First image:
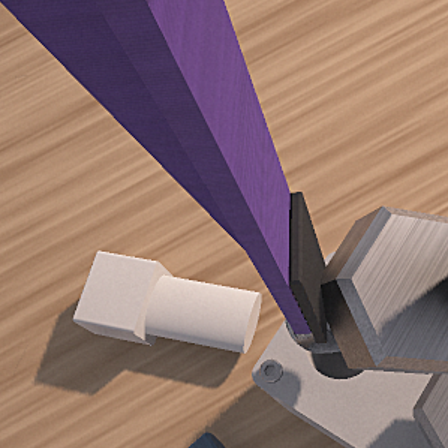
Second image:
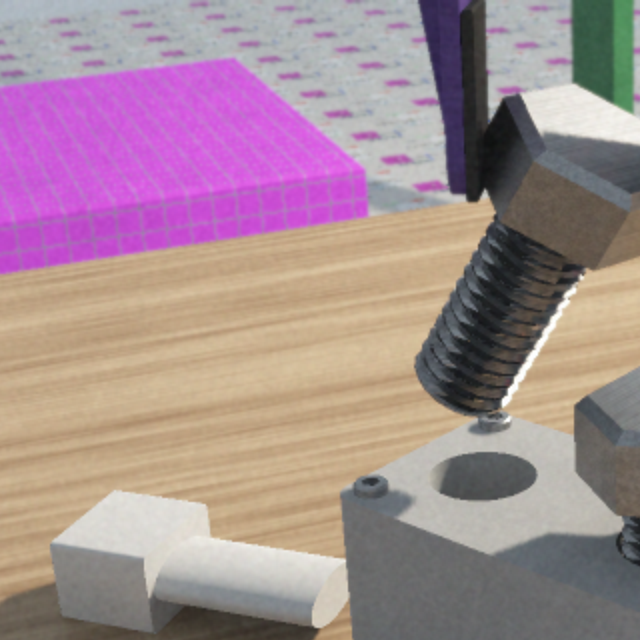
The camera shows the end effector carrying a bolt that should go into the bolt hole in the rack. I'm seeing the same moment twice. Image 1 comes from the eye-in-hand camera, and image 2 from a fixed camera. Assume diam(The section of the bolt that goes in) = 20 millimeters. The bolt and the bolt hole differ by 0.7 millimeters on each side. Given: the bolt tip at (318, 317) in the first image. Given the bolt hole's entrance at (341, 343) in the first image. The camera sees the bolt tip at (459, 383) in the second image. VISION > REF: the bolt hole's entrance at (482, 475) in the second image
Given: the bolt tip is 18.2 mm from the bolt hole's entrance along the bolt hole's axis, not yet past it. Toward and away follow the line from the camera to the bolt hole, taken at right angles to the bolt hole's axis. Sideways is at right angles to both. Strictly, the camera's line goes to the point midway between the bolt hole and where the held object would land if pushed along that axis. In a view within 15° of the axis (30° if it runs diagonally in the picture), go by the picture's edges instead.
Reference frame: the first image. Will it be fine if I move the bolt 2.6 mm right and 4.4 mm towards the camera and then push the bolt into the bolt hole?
No. Swing the bolt's upper end 21 degrees left and 22 degrees away from the camera, pivoting on its tip. Then make that move, and guide it straight in.

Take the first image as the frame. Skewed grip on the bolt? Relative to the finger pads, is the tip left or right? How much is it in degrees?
left, 28 degrees
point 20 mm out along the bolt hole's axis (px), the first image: (332, 325)
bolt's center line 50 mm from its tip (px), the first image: (404, 294)
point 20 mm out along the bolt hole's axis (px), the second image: (478, 381)
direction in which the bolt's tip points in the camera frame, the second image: [-0.40, 0.68, 0.61]
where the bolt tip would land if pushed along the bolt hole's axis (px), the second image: (463, 468)
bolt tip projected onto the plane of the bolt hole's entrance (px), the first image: (326, 334)
